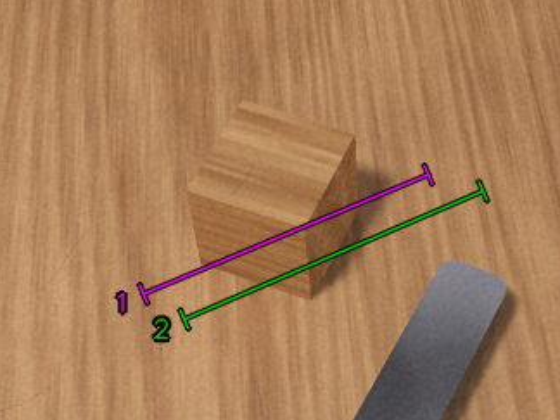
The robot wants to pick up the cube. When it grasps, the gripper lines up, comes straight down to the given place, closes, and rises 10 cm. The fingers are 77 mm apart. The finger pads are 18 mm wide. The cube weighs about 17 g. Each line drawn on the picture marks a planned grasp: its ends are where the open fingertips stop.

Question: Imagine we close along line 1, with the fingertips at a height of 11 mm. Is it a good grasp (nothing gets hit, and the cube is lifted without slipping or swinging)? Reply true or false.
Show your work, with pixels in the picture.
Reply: Open fingertips: [143, 293] and [428, 174]
Way in: clear.
The fingers overlap it by 19 mm from their tips.
Width at the pads: 41 mm
Once gripped, the pads press on it about 15° from head-on.
Weight: about 17 g
Center of mass: [276, 199], 7 mm horizontally from the middle of where it's gripped
The pads can hold that.
Answer: true
